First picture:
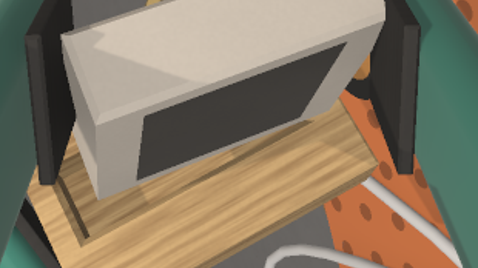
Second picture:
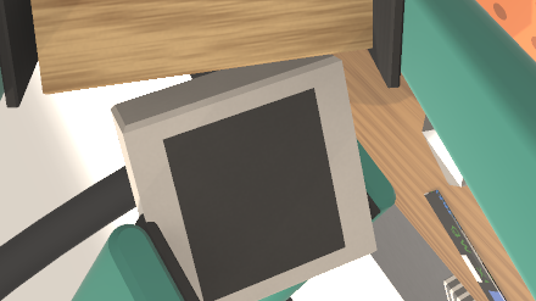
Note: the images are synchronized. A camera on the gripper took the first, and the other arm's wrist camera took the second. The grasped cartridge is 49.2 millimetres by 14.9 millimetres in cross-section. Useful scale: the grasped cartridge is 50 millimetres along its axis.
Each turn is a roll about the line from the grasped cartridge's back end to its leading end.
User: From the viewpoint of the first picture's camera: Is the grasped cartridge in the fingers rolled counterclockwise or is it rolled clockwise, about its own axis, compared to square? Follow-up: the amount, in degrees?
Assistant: Counterclockwise, 21.7°
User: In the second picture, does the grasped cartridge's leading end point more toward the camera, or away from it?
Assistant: Toward
